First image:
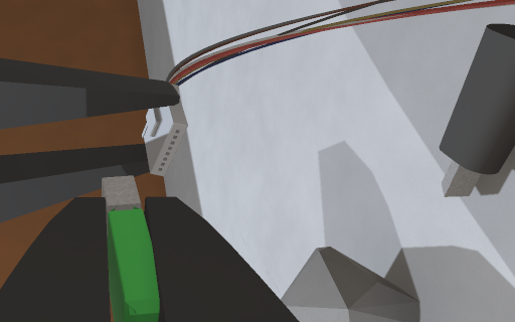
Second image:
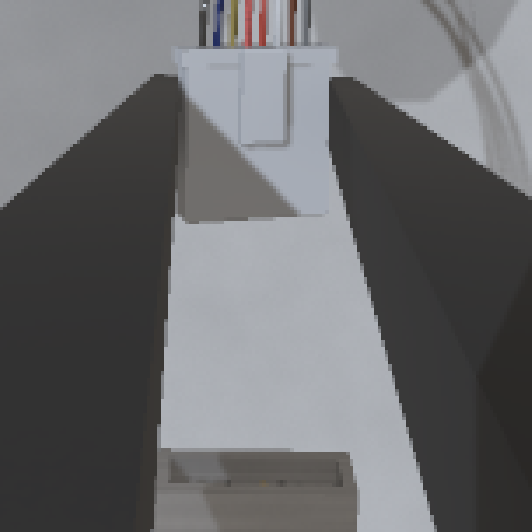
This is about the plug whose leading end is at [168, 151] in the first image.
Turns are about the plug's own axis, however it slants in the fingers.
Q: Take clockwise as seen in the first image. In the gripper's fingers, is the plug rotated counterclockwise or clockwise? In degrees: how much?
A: Clockwise, 16°
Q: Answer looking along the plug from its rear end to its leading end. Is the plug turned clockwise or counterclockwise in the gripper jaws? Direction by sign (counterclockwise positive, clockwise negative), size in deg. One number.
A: 16
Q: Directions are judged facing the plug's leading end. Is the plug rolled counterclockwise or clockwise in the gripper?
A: Clockwise
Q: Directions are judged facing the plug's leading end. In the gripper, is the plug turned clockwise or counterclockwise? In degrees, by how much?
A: Clockwise, 16°
